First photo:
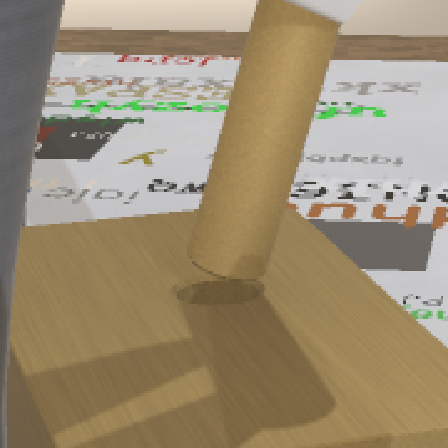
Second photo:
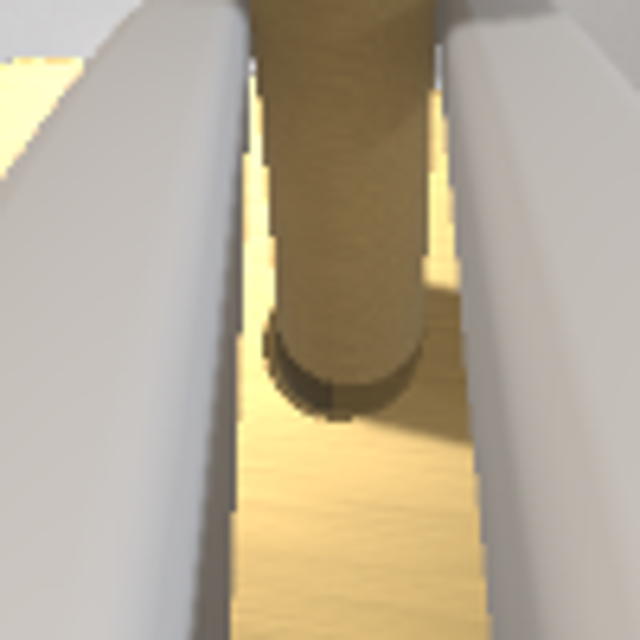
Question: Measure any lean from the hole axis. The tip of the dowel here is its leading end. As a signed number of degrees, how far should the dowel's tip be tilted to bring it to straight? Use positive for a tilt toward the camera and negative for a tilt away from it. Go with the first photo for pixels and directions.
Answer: +4°
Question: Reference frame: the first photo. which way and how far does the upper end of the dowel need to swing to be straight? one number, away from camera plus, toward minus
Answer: +4°
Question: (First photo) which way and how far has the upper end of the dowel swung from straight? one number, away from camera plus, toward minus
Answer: -4°
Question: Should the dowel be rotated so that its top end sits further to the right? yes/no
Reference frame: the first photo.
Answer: no
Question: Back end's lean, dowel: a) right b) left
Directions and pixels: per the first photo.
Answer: a
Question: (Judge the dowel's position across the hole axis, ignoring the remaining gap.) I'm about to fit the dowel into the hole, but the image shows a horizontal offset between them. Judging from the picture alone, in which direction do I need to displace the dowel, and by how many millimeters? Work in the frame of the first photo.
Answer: Left, 1.3 mm.
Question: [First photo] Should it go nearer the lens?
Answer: No
